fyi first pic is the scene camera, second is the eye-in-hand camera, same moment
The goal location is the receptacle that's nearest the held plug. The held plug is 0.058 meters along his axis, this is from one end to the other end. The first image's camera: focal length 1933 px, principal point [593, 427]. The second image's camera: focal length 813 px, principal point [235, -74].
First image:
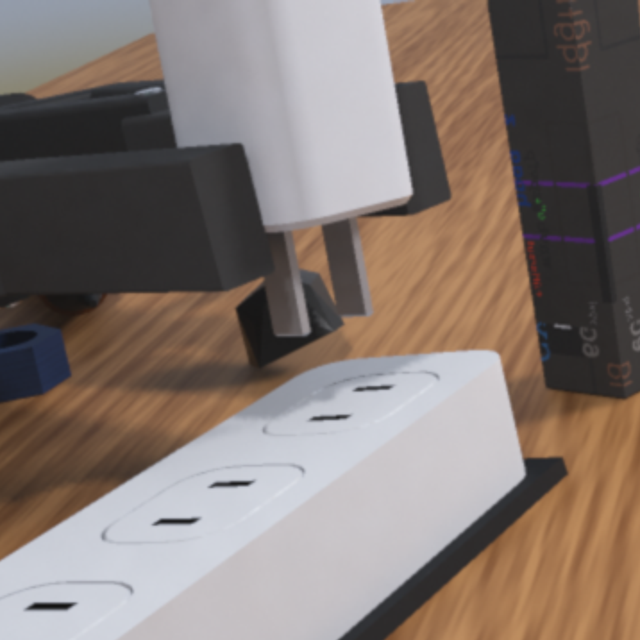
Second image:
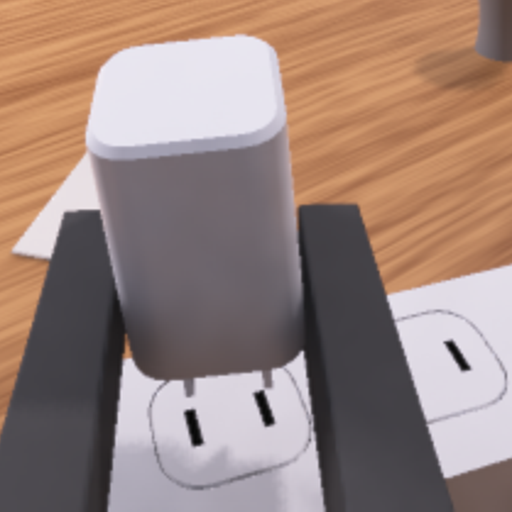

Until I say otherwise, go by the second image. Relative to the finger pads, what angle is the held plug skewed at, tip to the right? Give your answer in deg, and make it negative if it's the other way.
6
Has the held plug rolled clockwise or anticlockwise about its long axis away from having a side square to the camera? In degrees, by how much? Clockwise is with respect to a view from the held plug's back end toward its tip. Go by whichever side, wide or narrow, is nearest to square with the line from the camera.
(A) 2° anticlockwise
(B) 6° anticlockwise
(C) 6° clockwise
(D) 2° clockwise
C
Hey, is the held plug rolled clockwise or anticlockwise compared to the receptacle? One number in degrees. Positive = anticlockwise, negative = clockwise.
-14
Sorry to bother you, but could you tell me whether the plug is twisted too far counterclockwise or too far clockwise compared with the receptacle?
Clockwise
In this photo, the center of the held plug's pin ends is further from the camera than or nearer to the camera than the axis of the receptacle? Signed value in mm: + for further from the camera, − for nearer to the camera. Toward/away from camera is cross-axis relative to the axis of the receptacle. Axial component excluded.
-1.8
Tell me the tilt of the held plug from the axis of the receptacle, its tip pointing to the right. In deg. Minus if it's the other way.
6
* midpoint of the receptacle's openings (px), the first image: [351, 402]
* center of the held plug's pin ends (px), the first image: [324, 325]
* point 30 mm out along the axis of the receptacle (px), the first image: [303, 207]
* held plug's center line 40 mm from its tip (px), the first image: [274, 52]
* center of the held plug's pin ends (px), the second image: [229, 376]
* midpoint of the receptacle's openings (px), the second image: [229, 417]
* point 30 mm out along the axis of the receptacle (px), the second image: [228, 286]
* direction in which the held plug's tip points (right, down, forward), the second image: [0.10, 0.91, 0.39]
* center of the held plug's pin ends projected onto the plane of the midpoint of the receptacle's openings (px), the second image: [229, 427]
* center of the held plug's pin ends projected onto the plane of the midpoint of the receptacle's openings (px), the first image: [344, 402]
